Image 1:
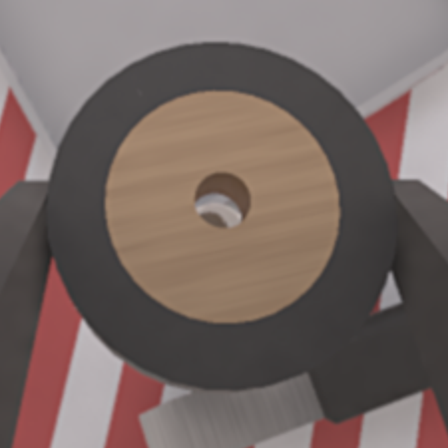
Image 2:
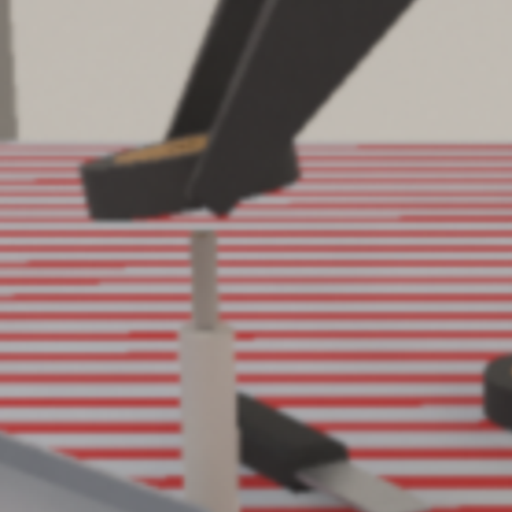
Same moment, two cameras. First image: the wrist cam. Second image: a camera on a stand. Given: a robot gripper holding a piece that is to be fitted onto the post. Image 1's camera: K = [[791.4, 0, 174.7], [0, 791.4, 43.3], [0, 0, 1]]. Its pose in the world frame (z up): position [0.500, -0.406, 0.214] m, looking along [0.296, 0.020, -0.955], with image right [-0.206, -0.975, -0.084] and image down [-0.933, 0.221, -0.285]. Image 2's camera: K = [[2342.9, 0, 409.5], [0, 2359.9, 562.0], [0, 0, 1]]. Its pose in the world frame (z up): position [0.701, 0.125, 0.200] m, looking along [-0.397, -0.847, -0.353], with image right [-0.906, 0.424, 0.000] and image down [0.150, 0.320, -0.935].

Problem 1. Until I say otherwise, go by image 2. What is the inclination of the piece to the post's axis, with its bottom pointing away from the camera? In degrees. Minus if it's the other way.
-5.8
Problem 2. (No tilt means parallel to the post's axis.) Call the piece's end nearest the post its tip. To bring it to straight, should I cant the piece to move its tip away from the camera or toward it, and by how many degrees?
Tip away from the camera, 5.8°
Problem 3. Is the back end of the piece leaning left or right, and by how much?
Left, 9.8°
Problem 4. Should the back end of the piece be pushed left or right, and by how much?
Right, 9.8°
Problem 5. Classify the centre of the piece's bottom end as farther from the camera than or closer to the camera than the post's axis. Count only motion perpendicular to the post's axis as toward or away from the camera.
farther
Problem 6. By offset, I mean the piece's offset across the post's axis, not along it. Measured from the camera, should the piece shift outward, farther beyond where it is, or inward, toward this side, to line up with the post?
Inward
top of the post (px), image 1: (209, 230)
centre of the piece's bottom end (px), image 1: (215, 219)
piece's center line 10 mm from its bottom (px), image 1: (221, 204)
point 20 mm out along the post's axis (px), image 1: (203, 222)
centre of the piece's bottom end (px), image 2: (196, 199)
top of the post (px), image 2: (203, 232)
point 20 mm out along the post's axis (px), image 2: (200, 149)
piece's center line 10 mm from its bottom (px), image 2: (187, 158)
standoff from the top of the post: 7.7 mm
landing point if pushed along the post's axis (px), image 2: (197, 231)
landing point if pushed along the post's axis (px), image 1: (217, 222)
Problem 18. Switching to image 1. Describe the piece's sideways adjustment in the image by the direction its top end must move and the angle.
Left, 7.0°
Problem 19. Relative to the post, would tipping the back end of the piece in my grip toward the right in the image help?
No
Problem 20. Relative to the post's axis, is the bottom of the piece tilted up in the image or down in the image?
down
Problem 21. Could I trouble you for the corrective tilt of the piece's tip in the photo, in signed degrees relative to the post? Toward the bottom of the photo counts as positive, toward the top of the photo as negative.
-8.9°
